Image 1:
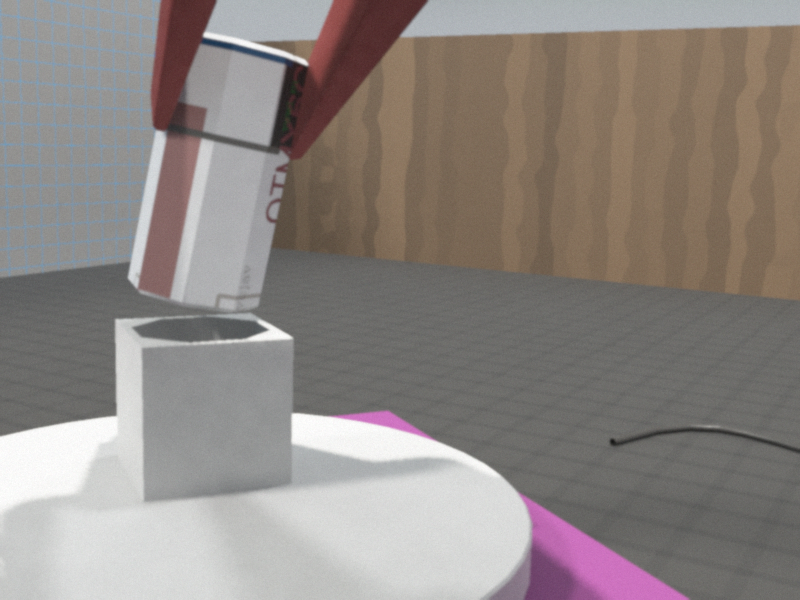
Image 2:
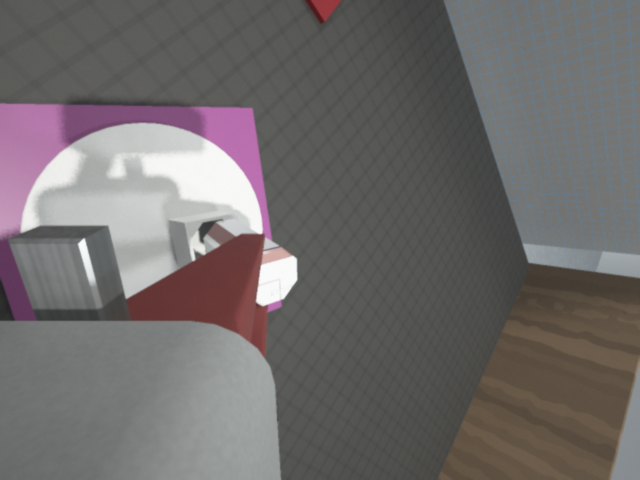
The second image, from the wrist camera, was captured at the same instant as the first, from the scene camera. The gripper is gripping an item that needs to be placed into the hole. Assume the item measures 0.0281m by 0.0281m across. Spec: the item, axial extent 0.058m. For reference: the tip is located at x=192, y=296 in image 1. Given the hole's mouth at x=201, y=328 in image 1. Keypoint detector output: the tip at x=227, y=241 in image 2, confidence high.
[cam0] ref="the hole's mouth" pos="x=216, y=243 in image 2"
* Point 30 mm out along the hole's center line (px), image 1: x=201, y=197
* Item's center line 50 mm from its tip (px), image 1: x=235, y=81
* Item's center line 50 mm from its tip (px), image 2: x=265, y=271
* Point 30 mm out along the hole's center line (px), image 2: x=238, y=249
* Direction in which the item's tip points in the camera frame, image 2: [-0.59, -0.29, 0.76]
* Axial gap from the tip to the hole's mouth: 7.0 mm
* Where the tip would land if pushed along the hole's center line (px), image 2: x=222, y=240
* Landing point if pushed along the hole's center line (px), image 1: x=192, y=325
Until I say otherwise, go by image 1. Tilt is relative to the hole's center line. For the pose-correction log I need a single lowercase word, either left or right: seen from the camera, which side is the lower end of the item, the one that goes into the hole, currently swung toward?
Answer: left
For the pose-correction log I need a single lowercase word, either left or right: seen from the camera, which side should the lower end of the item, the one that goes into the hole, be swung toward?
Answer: right
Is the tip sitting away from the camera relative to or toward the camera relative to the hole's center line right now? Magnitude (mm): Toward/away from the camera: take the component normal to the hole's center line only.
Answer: Away, 3.6 mm
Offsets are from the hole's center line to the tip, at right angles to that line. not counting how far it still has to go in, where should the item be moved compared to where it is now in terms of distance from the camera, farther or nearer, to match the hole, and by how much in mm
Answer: nearer, 3.6 mm
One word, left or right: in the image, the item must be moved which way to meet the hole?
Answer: right
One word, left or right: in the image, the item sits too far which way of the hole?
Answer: left
